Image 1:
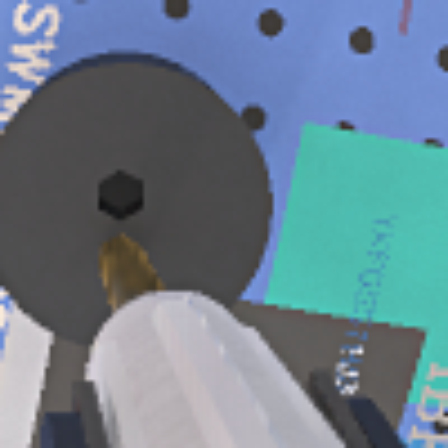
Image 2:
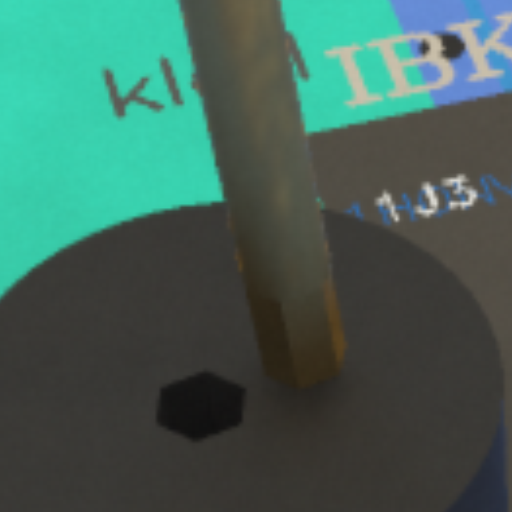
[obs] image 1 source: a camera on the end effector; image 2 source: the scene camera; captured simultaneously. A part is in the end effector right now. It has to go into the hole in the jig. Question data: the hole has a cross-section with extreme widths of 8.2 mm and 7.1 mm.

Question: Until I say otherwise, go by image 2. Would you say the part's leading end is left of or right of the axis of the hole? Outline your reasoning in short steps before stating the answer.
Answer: Tip at (306, 364), hole at (200, 405)
Gap along the axis ≈ 0.4 mm
Pushed straight in, it lands at (306, 367)
Its miss has a component of 110.1 px right
Scale that way ≈ 12.08 px/mm
Offset = 110.1 / 12.08 = 9.1 mm
Answer: right
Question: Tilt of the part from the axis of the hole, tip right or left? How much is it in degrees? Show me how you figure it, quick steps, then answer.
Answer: Tip at (306, 364)
30 mm back along its center line: (242, 61)
If it were straight, that would be at (272, 76)
The difference has a component of 27.6 px left
At about 13.45 px/mm, that's 27.6 / 13.45 = 2.1 mm
Its tail end leans asin(2.1 / 30) = 4° that way, so its tip points right
Answer: right, 4°
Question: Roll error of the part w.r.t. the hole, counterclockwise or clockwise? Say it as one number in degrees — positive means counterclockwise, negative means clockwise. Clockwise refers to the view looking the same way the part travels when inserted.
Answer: -3
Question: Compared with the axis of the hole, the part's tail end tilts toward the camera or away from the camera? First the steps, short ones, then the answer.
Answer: If it were straight, the part would be seen about 45° from end-on
It's seen about 50° from end-on
Its tail end leans 50 - 45 = 5° away from the camera, so its tip points toward the camera
Answer: away
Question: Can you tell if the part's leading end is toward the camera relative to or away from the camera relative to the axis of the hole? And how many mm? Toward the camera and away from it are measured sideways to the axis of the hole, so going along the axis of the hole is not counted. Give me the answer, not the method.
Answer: away, 2.9 mm
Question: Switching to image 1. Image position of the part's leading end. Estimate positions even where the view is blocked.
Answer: (119, 256)
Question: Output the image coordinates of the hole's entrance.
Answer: (120, 195)
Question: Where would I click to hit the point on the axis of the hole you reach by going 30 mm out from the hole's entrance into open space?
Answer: (121, 243)
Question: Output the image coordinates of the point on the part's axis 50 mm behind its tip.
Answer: (163, 355)
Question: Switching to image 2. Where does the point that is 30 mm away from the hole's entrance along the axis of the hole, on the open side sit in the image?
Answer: (153, 120)
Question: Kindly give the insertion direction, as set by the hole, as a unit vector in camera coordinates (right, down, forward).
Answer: [0.02, 0.58, 0.82]
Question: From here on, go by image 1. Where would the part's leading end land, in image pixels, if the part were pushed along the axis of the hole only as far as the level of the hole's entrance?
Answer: (119, 255)
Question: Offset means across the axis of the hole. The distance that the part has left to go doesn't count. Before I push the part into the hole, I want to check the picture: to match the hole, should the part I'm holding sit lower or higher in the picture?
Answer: higher
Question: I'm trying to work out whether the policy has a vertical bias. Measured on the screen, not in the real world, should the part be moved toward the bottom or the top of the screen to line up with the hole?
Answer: Top
